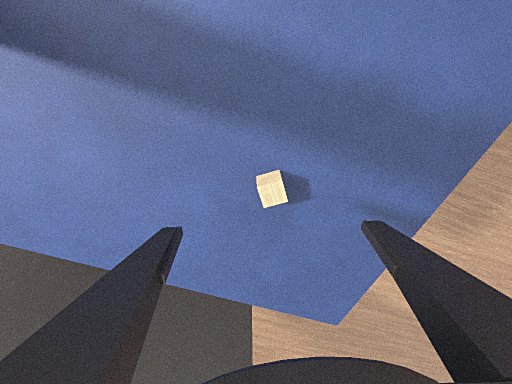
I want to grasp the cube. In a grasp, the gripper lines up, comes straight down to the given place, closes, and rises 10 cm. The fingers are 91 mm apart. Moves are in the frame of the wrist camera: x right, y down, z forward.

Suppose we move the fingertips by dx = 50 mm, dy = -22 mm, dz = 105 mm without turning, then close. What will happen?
A finger hits the cube on the way in.
